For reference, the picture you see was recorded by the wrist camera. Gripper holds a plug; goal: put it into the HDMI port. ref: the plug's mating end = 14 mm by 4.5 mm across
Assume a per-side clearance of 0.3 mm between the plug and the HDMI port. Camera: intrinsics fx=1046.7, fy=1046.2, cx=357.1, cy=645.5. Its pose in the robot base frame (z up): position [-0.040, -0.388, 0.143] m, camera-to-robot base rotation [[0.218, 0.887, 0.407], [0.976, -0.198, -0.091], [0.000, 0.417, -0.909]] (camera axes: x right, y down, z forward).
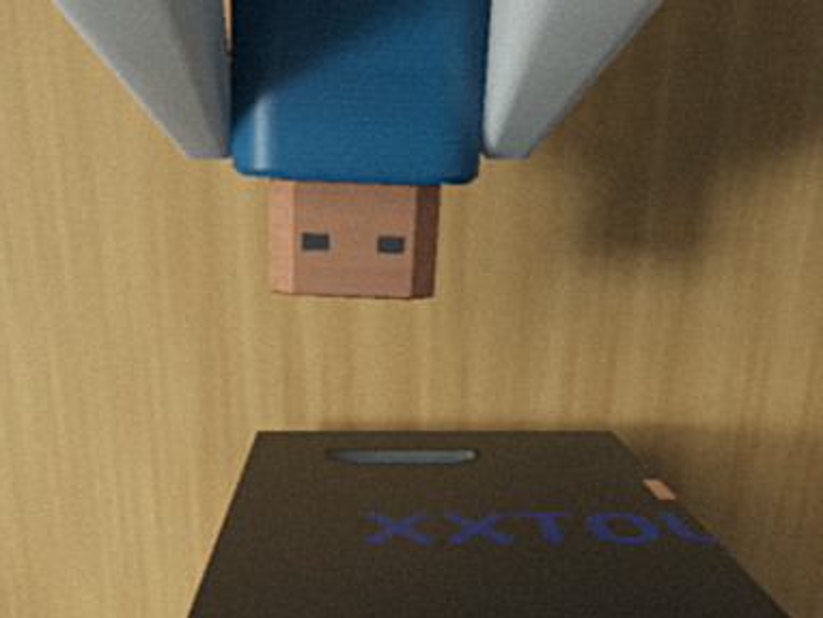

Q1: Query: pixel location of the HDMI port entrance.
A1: [403, 456]
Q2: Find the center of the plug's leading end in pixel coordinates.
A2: [351, 294]
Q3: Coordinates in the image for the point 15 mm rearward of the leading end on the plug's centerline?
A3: [357, 96]
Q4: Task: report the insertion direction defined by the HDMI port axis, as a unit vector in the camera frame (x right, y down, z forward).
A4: [0.00, 0.91, 0.42]
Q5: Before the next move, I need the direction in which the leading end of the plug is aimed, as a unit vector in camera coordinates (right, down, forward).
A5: [-0.04, 0.90, 0.44]
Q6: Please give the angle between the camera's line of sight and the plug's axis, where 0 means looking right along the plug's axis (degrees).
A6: 83
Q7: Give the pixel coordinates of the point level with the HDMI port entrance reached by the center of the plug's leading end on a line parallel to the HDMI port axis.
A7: [352, 491]
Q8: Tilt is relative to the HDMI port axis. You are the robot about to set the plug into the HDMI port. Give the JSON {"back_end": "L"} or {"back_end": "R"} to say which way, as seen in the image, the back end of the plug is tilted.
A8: {"back_end": "R"}
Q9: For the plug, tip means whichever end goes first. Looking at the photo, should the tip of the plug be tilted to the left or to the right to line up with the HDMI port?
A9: To the right.
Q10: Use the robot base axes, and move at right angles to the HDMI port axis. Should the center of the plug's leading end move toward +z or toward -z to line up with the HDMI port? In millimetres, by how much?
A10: 12.5 mm -z
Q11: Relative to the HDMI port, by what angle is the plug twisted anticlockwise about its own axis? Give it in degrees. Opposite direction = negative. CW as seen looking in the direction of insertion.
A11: 0
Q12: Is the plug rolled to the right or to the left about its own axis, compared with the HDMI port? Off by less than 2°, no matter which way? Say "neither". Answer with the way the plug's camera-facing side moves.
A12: neither
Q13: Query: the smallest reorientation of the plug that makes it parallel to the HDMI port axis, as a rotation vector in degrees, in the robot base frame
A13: [0, -1, 2]
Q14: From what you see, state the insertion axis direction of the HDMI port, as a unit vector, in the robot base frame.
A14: [0.98, -0.22, 0.00]
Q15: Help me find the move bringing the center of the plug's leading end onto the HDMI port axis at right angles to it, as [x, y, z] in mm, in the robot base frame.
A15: [1.1, 5.1, -12.5]
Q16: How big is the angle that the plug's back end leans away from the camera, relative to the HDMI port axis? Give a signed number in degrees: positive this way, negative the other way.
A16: -1
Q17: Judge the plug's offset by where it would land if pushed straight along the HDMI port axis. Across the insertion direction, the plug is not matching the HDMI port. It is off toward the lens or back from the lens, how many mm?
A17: Toward the lens, 12.6 mm.
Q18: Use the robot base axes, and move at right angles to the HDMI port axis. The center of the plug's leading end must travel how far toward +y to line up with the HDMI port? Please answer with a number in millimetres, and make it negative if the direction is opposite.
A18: 5.1
